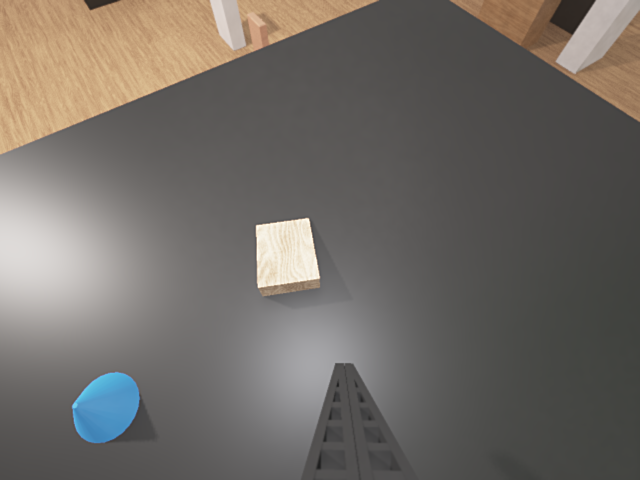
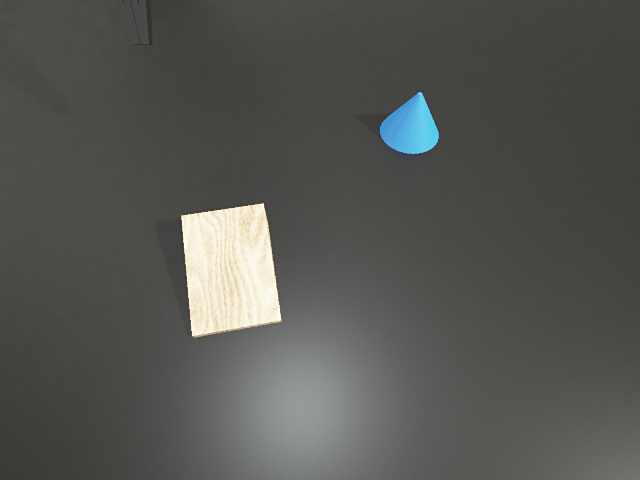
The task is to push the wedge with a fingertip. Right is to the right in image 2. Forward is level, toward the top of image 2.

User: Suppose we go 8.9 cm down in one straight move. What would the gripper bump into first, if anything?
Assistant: The table
